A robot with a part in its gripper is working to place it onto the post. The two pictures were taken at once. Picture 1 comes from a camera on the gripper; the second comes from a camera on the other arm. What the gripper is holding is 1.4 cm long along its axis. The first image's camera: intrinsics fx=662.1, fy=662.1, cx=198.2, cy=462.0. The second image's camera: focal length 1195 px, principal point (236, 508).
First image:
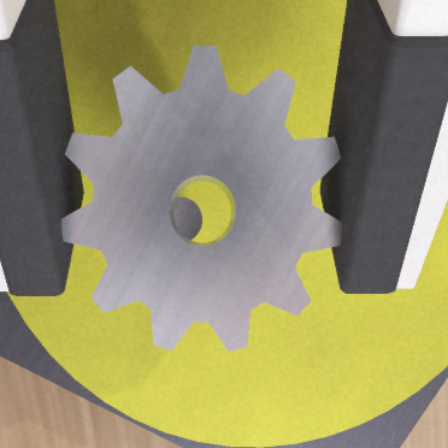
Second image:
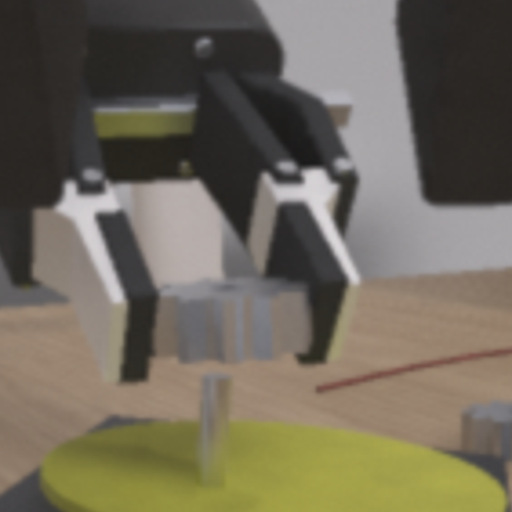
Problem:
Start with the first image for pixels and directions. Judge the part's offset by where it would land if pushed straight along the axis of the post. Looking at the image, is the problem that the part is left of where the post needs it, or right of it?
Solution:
It's right of it.
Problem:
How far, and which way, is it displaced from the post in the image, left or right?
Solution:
3 mm right
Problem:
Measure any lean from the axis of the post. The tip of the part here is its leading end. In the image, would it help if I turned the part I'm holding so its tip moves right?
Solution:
No
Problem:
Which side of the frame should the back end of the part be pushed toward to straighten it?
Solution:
Right
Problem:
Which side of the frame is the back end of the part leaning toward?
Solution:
Left
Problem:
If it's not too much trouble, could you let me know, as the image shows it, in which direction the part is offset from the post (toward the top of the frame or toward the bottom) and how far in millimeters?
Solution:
Toward the top of the frame, 1 mm
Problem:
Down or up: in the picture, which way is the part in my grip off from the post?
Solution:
up
